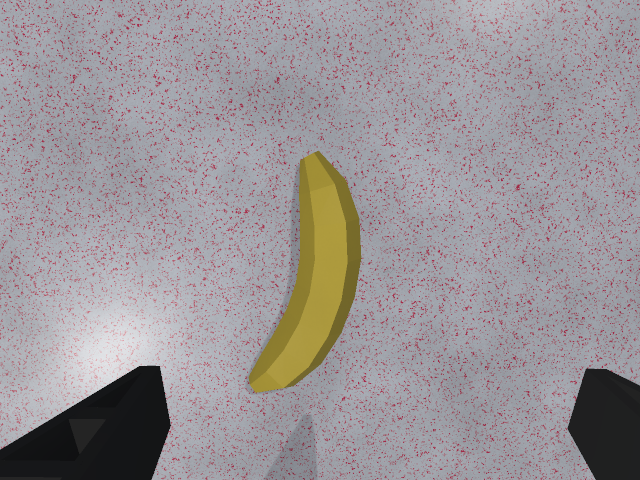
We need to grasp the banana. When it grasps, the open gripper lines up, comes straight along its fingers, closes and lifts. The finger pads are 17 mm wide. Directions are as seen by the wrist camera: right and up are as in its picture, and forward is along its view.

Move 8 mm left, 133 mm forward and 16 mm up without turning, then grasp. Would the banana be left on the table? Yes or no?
No

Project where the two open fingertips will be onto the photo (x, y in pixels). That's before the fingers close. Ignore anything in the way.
(243, 273) and (407, 274)

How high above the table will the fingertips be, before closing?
8 mm
